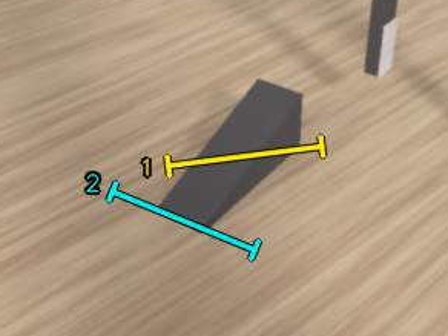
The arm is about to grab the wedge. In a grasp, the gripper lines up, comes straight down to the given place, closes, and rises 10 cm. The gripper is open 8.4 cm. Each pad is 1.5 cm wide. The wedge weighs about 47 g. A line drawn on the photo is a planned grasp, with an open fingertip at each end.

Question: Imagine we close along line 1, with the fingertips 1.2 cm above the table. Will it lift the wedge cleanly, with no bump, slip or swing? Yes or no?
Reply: No
